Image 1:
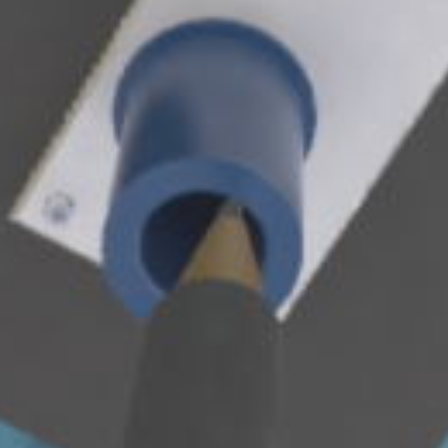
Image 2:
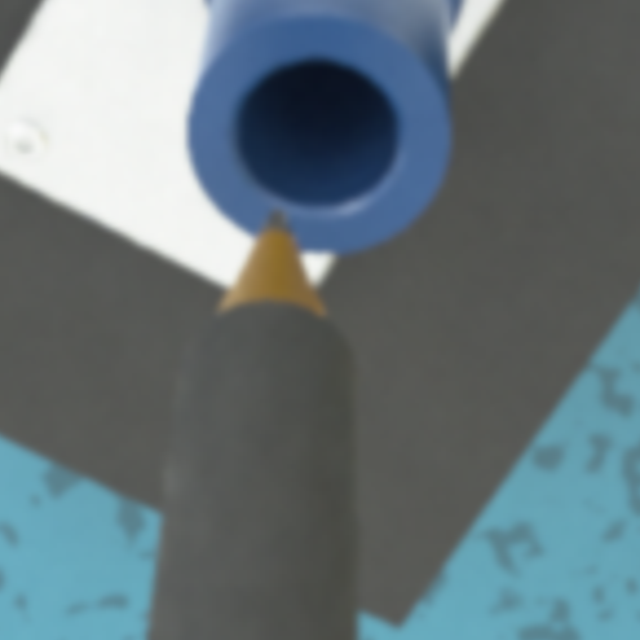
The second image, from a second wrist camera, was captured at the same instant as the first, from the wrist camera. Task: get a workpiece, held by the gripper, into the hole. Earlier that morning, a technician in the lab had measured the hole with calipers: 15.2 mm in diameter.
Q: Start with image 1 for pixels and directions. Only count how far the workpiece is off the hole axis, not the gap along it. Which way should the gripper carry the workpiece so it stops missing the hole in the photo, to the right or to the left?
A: It should carry it to the left.
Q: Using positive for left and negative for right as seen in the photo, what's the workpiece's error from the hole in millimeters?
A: -3 mm
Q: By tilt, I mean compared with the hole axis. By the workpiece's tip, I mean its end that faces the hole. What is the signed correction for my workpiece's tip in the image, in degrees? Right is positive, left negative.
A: -2°
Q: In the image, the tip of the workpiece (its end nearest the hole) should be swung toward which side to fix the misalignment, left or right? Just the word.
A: left
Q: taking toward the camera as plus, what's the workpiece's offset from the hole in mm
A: +7 mm
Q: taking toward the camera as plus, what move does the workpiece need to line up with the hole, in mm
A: -7 mm
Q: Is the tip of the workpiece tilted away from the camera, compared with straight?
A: No
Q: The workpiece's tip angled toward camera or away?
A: toward
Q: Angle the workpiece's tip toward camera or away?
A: away
